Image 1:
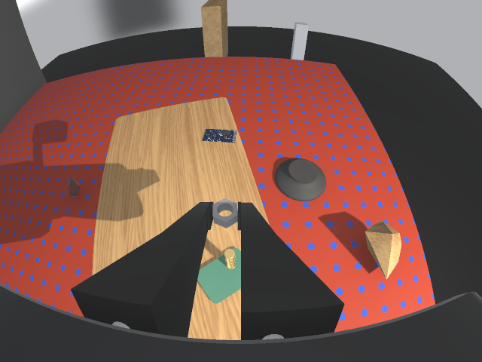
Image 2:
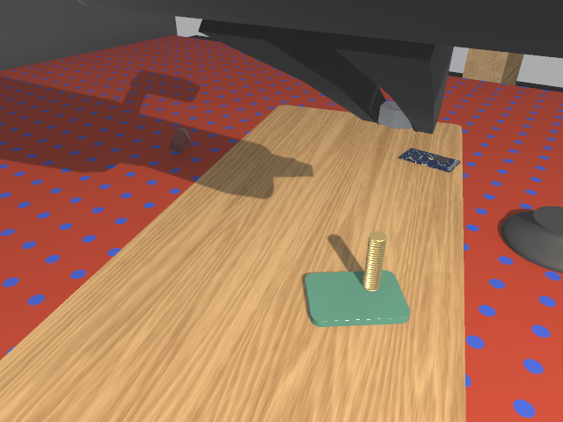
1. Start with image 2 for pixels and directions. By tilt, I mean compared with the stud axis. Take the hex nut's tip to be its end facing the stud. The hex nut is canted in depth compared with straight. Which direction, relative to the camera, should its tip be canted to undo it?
Away from the camera

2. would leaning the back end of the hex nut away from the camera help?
no

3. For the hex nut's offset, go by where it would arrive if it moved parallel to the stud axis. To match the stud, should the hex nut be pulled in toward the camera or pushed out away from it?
Pulled in

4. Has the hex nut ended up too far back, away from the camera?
Yes

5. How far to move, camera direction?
3.2 mm toward the camera.

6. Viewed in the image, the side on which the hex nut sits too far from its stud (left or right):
Right

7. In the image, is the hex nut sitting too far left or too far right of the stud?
Right
